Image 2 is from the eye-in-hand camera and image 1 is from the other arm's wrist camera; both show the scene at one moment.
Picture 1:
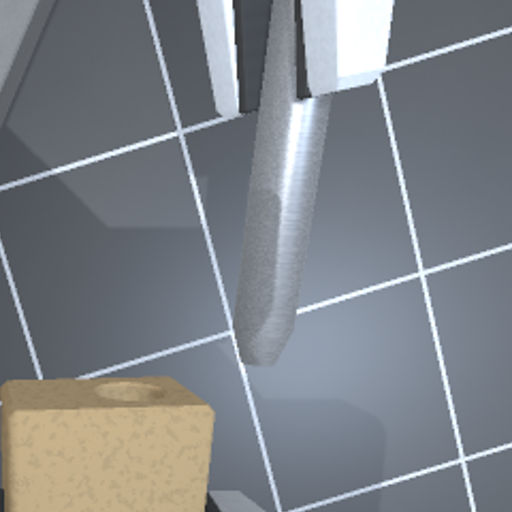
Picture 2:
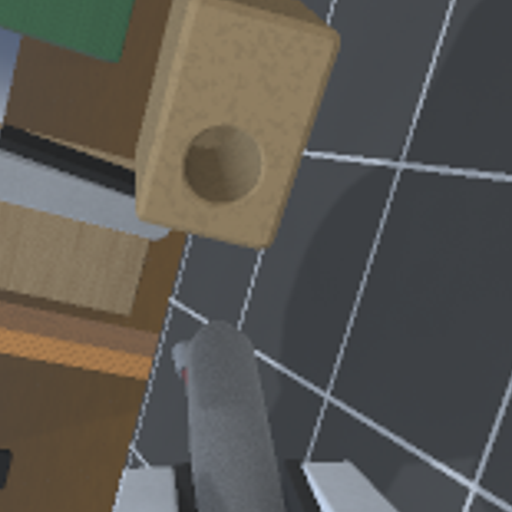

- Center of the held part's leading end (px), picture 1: (257, 362)
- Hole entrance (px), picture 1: (130, 391)
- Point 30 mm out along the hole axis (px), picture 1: (139, 219)
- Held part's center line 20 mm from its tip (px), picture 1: (272, 258)
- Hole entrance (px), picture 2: (223, 167)
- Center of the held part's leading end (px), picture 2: (217, 337)
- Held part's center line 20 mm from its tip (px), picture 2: (224, 396)
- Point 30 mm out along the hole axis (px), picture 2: (242, 234)
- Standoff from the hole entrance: 3.4 mm
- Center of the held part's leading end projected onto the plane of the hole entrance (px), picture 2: (215, 328)
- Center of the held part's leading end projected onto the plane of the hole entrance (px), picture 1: (255, 378)
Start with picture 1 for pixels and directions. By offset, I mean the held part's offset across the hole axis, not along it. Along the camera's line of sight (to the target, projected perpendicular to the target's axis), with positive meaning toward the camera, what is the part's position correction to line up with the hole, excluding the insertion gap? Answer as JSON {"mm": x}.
{"mm": 16.8}
